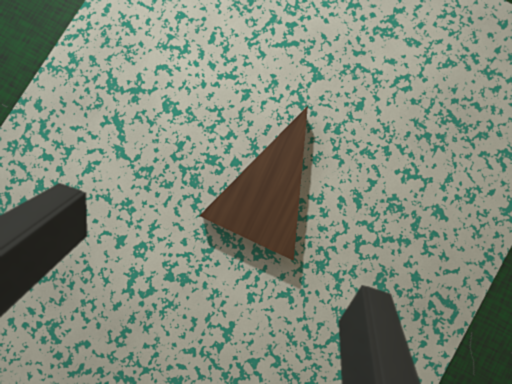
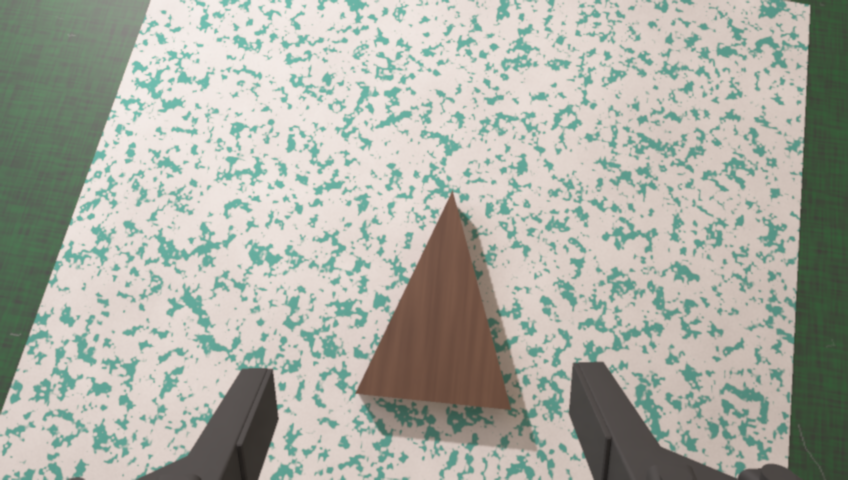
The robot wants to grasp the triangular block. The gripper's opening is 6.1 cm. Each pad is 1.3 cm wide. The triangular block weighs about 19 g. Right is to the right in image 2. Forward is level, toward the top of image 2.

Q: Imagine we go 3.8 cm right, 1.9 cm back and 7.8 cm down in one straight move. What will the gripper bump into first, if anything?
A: Nothing
